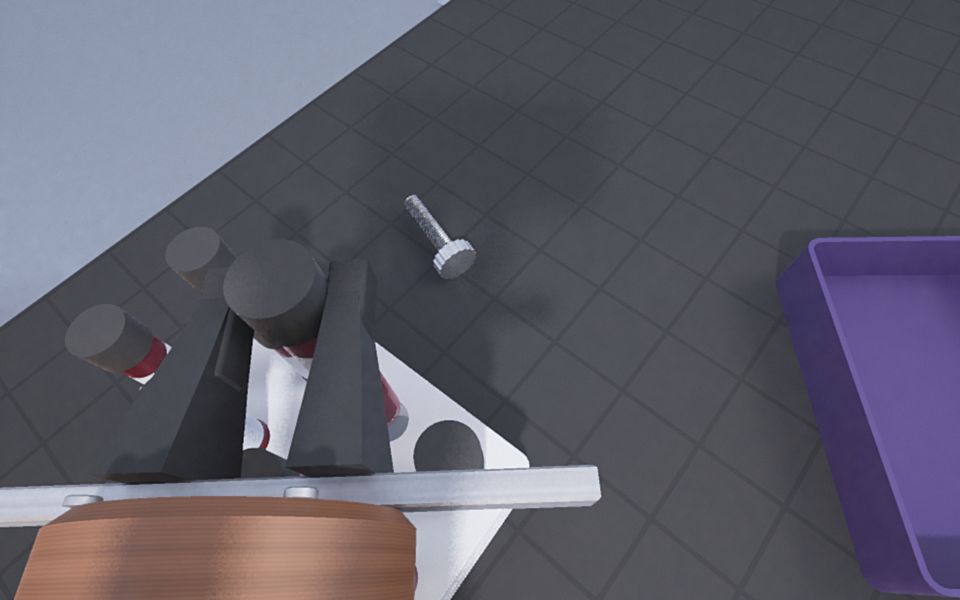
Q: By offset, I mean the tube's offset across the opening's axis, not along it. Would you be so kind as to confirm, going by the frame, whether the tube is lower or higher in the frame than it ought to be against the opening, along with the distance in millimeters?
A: Higher, 1 mm
